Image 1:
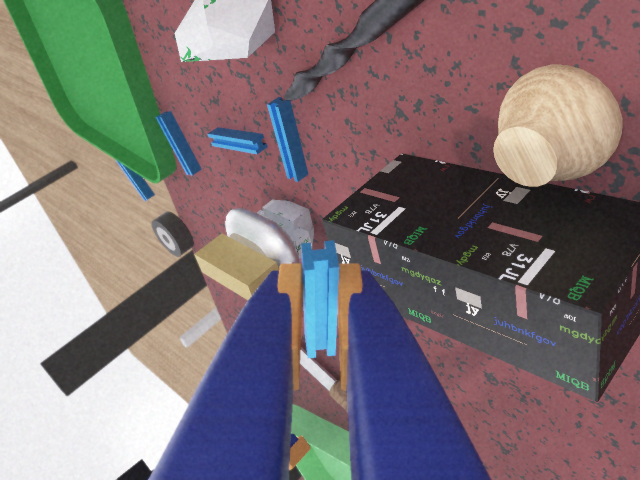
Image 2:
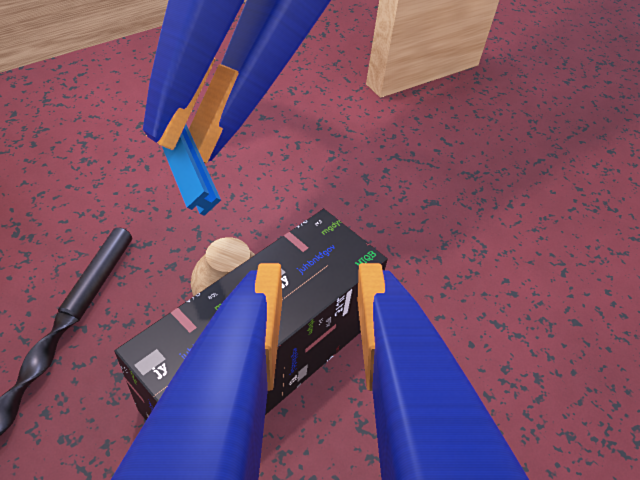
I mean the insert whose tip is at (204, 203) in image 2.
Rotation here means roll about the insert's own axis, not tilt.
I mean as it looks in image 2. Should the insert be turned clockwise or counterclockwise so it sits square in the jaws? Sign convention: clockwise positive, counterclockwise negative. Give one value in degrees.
-7.1
